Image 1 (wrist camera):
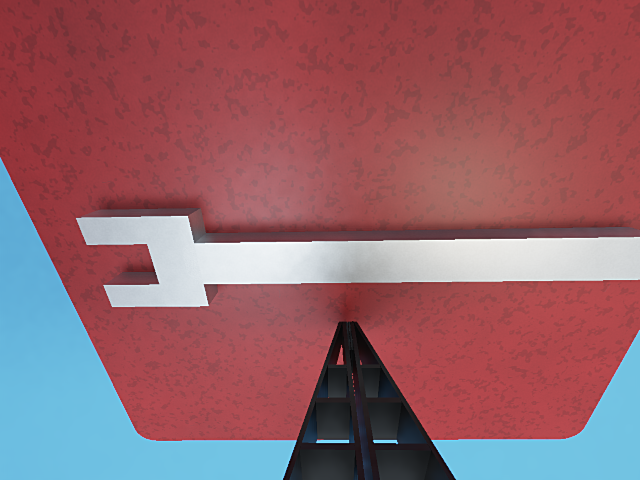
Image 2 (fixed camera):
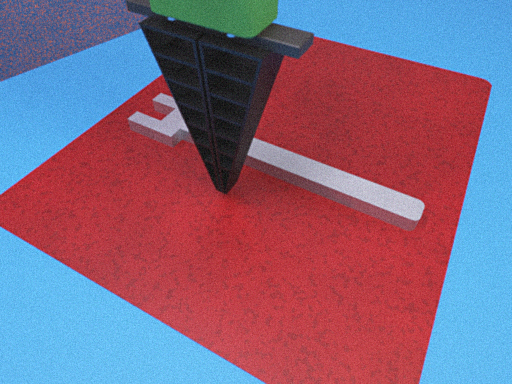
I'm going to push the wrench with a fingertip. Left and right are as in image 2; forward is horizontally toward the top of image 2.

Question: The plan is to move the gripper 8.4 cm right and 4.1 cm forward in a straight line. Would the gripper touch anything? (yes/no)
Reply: yes
